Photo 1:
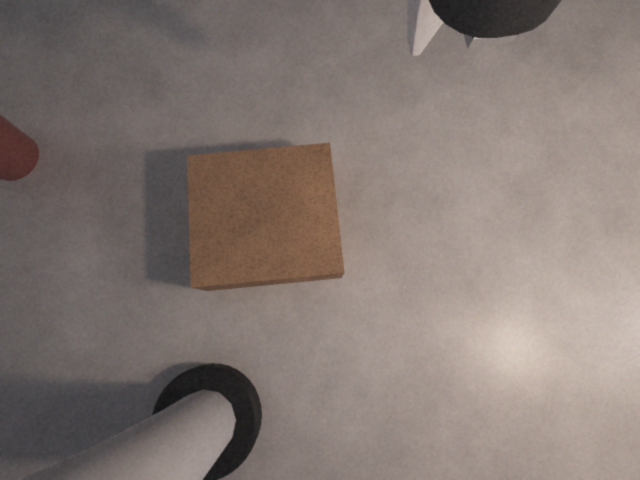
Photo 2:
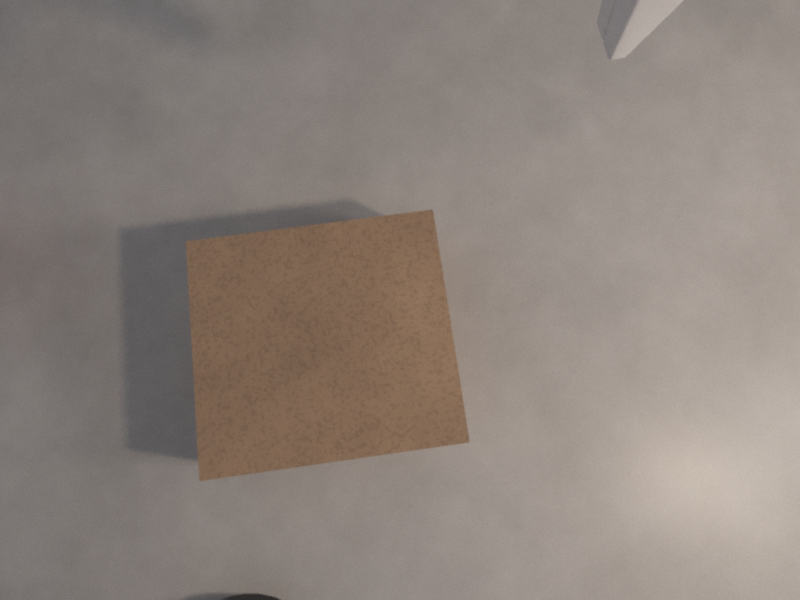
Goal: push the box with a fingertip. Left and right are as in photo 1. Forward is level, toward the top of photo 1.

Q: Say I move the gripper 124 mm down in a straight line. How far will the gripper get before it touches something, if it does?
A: All the way
